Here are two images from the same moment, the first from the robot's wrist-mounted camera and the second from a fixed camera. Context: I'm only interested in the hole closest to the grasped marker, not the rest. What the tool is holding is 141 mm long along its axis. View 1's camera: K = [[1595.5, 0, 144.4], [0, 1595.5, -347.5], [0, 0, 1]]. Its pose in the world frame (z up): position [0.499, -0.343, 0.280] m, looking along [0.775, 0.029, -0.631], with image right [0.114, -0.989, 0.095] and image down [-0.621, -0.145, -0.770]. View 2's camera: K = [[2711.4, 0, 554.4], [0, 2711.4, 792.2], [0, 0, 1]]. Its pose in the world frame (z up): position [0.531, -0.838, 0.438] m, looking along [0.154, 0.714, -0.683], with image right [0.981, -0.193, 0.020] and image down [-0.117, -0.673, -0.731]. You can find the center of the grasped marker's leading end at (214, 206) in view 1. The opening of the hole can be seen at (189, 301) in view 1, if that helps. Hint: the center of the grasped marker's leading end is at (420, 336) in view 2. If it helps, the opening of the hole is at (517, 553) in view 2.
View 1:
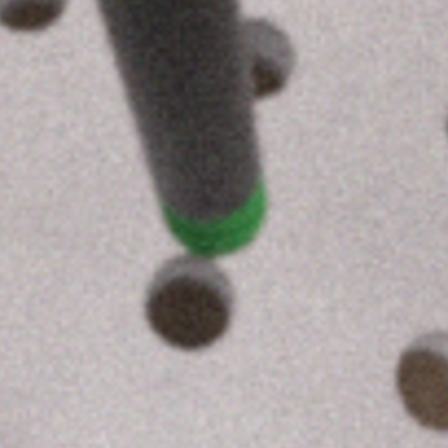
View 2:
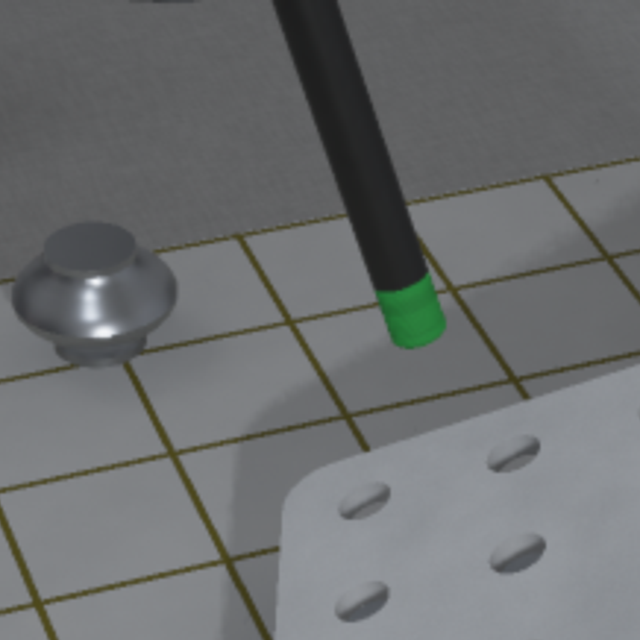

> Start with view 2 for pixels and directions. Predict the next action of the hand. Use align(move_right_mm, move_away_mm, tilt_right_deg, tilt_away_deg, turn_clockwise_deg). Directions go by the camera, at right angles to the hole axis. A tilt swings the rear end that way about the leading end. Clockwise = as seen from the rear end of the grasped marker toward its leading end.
align(-1.2, 1.9, -6, -6, 0)
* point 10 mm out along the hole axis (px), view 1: (190, 290)
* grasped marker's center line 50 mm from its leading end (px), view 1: (176, 33)
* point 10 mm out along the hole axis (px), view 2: (502, 520)
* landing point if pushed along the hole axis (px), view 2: (524, 555)
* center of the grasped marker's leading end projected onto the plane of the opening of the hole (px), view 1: (202, 293)
